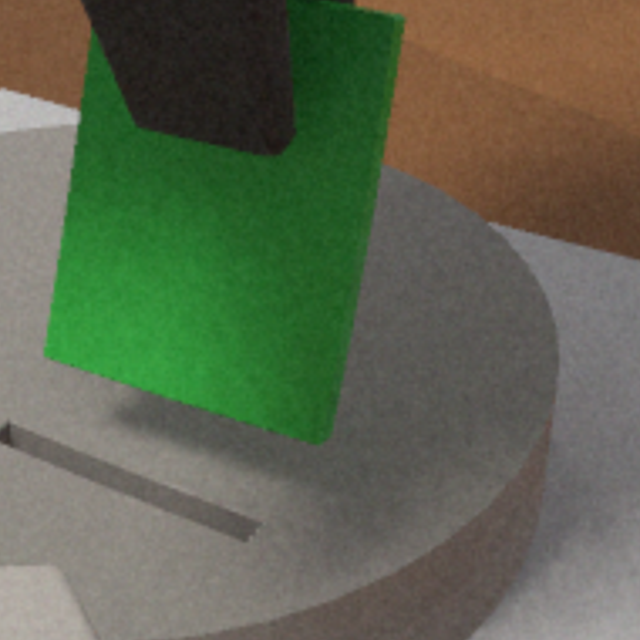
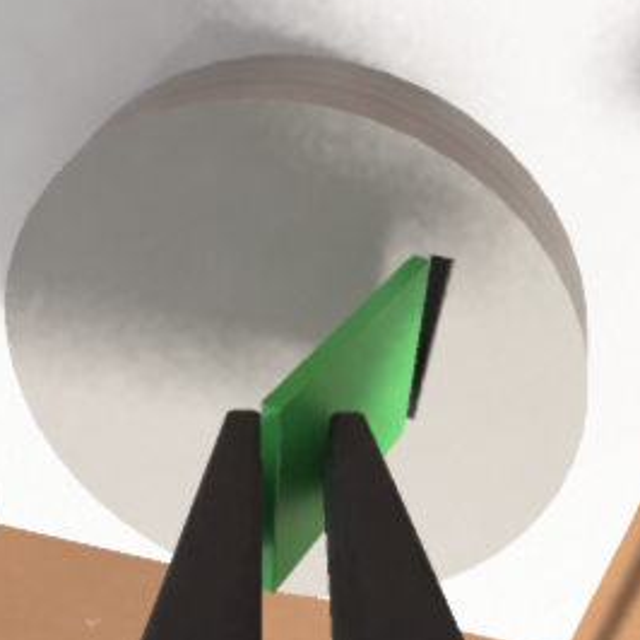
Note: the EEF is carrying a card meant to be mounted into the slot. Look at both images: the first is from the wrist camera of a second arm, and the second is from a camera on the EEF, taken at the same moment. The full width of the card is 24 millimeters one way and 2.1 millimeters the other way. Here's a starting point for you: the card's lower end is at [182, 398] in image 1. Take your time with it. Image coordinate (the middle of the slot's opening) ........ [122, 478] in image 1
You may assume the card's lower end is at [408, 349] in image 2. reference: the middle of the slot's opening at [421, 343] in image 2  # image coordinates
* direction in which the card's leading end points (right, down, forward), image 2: [0.48, -0.59, 0.65]
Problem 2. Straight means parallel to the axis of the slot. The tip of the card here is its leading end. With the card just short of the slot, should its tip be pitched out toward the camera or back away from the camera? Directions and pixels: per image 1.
Back away from the camera
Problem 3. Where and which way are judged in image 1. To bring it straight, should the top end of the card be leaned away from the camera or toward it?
Lean it 15 degrees toward the camera.
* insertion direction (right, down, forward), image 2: [0.18, -0.69, 0.71]
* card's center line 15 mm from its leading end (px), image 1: [214, 211]
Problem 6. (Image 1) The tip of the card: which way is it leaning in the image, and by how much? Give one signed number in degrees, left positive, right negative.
10°
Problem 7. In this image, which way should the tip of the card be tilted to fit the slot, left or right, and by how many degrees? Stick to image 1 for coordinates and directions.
Right, 10 degrees
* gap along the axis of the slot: 8.8 mm
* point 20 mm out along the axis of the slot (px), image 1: [117, 268]
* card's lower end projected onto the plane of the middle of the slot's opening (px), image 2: [417, 309]
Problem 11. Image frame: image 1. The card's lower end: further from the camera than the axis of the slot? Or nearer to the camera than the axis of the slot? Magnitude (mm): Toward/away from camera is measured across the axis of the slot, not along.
nearer, 1.4 mm
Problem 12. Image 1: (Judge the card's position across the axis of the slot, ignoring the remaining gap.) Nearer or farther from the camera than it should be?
nearer
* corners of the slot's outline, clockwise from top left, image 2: [431, 255], [453, 259], [413, 420], [394, 415]
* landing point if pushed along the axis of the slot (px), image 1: [182, 488]
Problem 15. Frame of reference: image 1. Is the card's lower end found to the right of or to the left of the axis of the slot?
right
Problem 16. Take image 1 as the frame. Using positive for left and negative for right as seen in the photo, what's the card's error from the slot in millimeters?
-4.7 mm
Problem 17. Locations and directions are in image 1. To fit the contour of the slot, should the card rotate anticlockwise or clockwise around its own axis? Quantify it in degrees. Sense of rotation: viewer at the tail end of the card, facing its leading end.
clockwise, 4°
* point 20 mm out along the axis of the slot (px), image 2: [401, 441]
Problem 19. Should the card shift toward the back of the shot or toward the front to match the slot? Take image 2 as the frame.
Toward the back
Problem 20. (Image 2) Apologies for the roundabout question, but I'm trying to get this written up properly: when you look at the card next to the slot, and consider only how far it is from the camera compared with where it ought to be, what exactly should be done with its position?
Move it farther from the camera
